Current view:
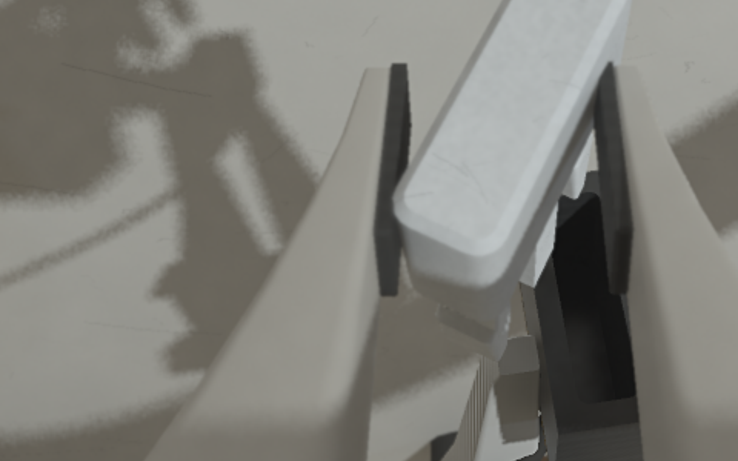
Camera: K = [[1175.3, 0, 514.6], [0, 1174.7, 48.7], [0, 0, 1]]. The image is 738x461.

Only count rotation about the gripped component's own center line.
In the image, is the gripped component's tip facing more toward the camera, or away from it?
away

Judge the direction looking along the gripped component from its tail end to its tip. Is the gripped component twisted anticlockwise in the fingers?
no

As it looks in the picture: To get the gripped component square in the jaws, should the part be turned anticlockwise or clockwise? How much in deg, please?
anticlockwise, 26.1 deg

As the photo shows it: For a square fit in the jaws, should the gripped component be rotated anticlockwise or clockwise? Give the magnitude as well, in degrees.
anticlockwise, 26.1 deg

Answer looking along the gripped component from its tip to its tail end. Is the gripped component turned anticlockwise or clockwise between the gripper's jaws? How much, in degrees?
anticlockwise, 26.1 deg
